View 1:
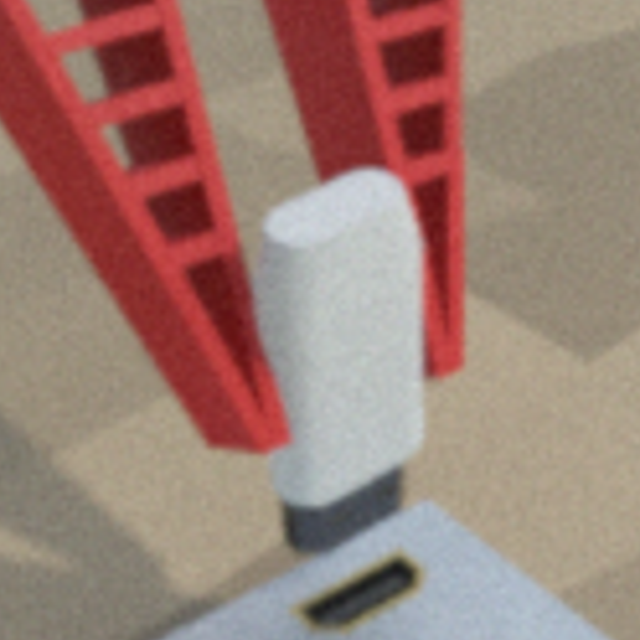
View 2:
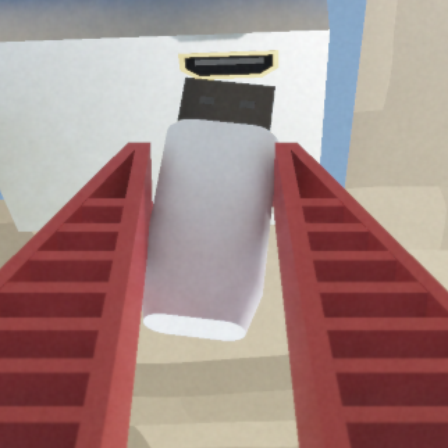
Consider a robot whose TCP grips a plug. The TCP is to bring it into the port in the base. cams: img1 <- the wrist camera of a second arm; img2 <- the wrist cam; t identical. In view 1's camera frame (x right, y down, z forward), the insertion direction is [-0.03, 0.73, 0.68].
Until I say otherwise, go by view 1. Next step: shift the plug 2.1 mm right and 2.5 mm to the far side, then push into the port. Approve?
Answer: Not yet. That move goes the wrong way. Tilt the plug's tail end 5° right and 5° to the far side, pivoting on its tip. Twist it 3° counterclockwise, as seen from its tail end. Shift the plug 2.1 mm right and 2.5 mm to the near side. Then slide it straight in.
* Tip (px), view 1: (350, 522)
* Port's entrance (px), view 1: (364, 594)
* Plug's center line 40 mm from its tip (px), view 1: (334, 213)
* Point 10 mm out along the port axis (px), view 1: (371, 523)
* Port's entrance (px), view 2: (229, 65)
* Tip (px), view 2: (230, 89)
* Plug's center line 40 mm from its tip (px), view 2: (195, 322)
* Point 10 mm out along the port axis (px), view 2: (229, 114)
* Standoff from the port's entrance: 7.7 mm
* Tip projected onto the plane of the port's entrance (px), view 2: (229, 52)
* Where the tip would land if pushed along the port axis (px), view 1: (346, 577)
